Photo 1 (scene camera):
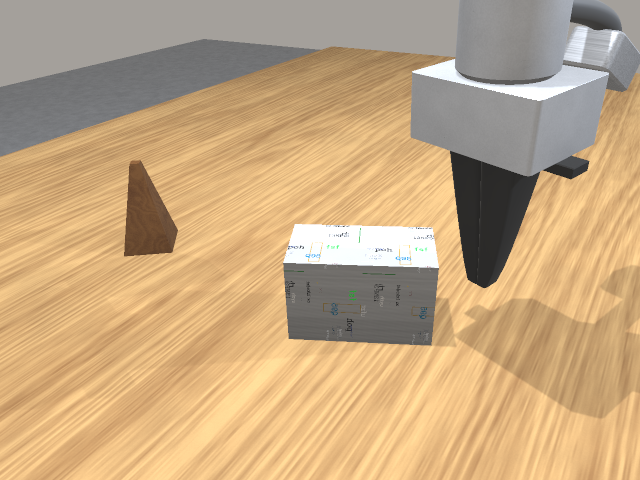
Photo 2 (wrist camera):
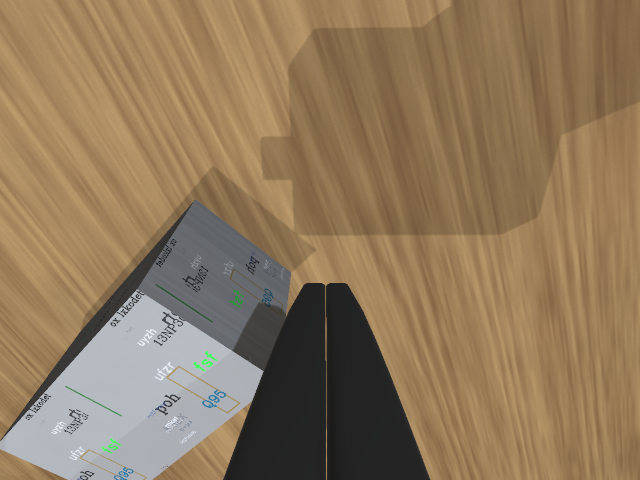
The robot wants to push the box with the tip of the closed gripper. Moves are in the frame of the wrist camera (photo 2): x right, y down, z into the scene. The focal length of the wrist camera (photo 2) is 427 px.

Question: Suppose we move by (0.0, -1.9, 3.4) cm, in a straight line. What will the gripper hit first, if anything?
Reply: Nothing
